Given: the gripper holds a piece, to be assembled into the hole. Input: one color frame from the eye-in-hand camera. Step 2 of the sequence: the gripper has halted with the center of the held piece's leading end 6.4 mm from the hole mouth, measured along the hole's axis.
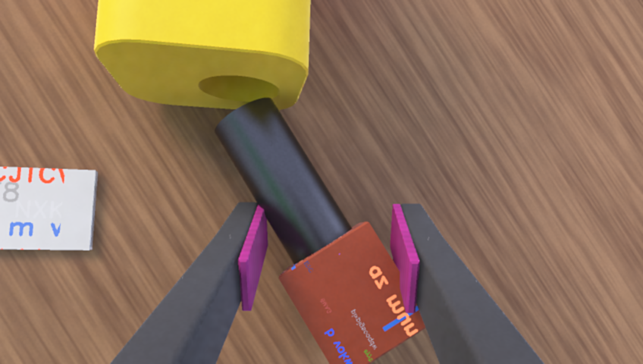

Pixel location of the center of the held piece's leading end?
[244, 116]
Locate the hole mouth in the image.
[239, 89]
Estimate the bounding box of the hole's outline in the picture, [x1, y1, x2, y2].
[198, 75, 279, 101]
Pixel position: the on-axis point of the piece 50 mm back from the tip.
[333, 263]
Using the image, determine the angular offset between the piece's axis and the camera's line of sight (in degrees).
73°
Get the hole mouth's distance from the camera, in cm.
13.7 cm
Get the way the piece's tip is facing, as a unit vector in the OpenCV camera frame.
[-0.52, -0.85, 0.09]
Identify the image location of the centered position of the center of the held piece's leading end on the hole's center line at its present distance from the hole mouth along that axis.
[238, 111]
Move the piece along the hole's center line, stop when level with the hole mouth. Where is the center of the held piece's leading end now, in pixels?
[245, 95]
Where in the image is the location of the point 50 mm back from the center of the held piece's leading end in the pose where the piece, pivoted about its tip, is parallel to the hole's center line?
[235, 290]
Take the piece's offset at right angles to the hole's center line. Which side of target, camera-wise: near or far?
Far.
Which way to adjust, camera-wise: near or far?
Near.
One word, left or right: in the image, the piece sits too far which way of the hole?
right
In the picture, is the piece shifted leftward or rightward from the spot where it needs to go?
It's shifted rightward.
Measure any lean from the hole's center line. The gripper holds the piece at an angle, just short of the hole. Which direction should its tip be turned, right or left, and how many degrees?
Right, 33 degrees
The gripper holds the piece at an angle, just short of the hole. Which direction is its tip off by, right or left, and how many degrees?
Left, 33 degrees
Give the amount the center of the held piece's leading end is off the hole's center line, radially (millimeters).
6 mm
